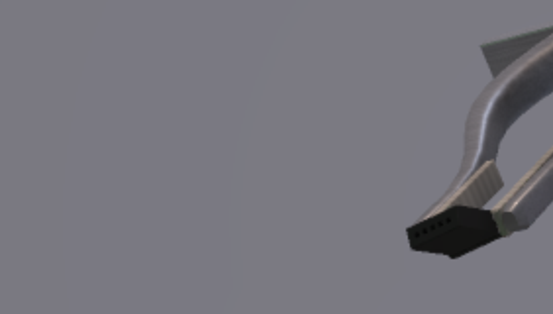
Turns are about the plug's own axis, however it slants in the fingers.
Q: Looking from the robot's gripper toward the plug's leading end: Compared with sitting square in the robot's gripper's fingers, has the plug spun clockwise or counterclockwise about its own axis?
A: clockwise
